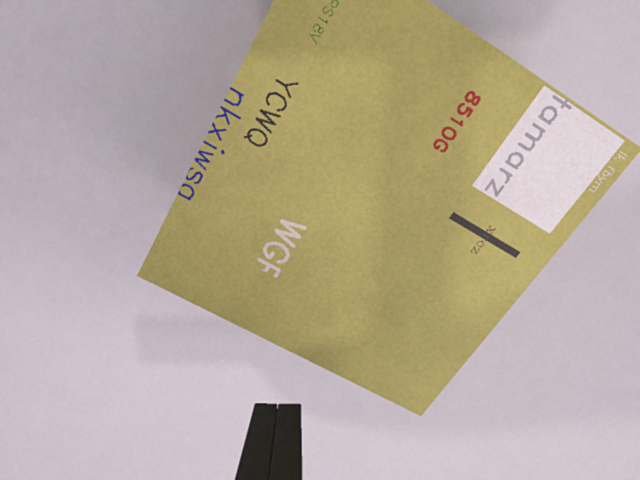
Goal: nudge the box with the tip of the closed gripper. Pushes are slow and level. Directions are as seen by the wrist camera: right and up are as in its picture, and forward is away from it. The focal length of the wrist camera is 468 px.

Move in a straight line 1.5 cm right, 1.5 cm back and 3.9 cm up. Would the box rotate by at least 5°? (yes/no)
no

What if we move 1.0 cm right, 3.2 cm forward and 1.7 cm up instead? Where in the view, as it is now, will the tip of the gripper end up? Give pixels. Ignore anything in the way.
(314, 339)

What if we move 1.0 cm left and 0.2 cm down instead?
(242, 429)

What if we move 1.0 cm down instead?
(278, 460)
